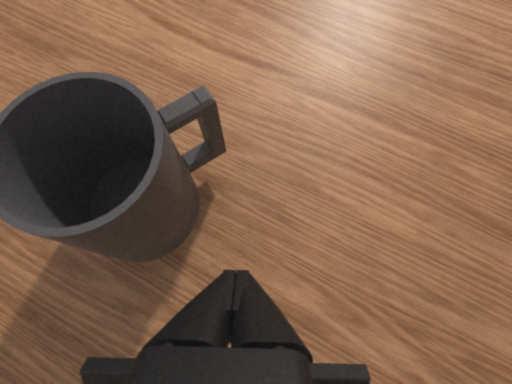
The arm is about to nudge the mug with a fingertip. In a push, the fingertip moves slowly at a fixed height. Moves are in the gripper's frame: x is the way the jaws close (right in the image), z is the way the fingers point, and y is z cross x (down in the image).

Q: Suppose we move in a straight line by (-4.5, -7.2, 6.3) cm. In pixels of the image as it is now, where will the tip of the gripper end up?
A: (163, 106)

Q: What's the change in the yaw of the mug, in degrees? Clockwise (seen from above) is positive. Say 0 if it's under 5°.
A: -14

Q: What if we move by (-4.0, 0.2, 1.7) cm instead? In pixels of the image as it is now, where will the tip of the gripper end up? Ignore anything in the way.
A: (162, 264)

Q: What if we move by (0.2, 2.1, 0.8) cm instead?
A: (241, 308)

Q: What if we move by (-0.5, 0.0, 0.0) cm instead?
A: (226, 285)

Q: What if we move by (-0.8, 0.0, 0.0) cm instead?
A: (219, 284)

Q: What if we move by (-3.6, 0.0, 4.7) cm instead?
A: (182, 233)

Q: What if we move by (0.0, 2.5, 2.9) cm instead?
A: (240, 286)

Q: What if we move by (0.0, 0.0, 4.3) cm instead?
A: (242, 237)

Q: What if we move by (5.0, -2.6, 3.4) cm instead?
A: (336, 205)
